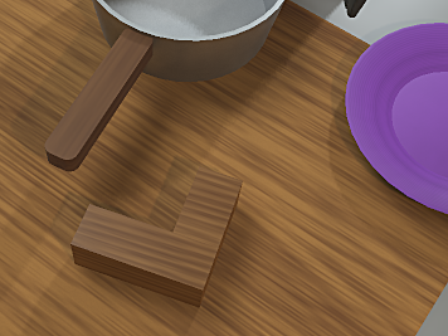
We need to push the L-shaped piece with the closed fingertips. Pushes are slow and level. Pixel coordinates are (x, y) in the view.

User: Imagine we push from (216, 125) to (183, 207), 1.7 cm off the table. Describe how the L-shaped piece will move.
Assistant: It slides along with almost no turn.

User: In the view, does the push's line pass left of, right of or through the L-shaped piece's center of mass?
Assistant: Through it

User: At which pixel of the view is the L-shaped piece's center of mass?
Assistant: (168, 241)

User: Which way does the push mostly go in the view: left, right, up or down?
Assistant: down
